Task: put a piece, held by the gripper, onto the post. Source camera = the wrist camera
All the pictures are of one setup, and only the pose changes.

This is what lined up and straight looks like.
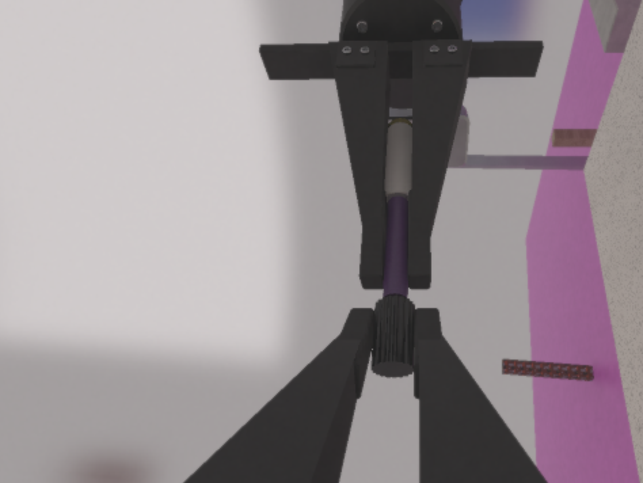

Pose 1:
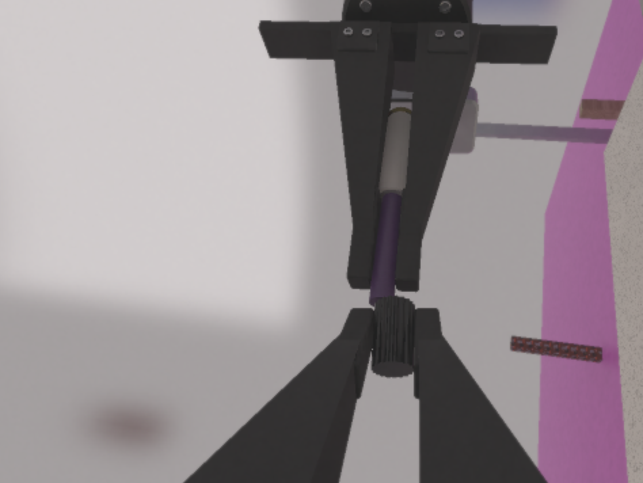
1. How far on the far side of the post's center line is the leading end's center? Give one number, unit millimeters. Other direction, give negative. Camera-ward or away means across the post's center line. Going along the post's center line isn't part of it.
-1.1
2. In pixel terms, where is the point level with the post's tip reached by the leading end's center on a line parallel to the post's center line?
(395, 303)

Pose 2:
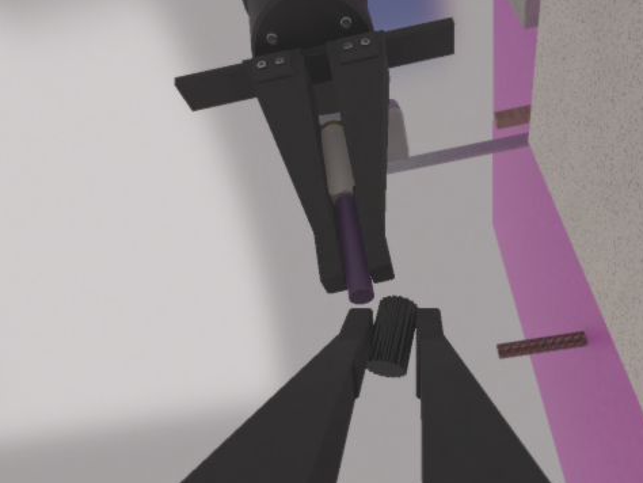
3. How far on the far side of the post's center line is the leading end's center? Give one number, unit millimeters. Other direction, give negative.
3.3
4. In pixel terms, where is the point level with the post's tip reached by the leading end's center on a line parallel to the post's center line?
(396, 295)

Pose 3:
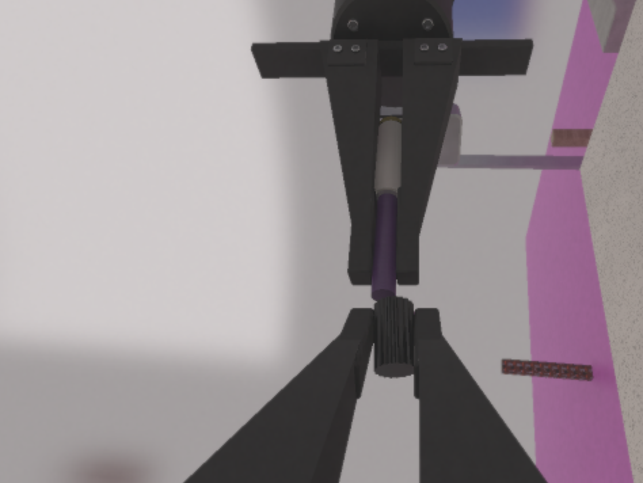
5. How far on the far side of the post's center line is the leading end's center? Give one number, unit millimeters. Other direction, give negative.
-0.7
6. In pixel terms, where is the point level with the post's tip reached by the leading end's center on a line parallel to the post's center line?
(394, 295)

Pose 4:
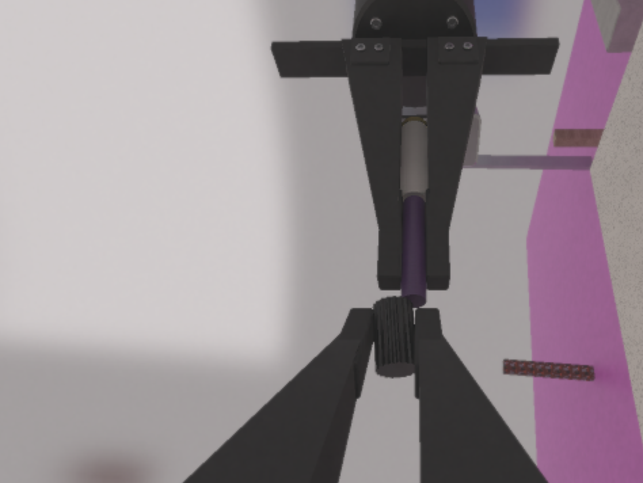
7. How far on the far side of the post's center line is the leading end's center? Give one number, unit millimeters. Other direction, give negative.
2.1
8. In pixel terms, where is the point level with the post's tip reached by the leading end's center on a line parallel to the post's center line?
(392, 304)

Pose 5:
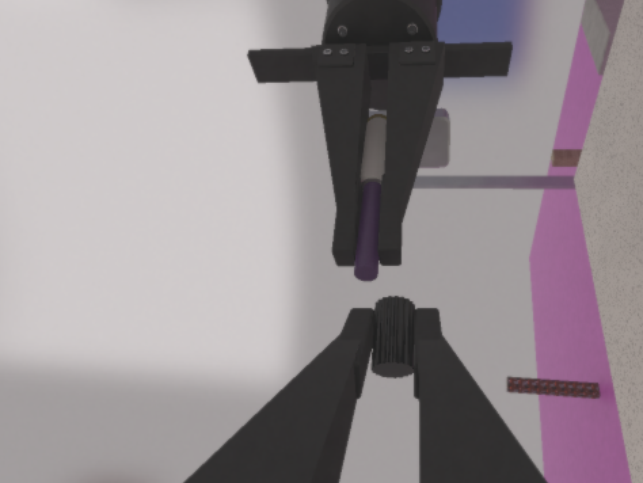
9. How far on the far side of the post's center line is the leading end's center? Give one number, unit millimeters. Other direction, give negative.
-1.2
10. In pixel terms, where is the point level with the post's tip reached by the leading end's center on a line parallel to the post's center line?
(396, 274)
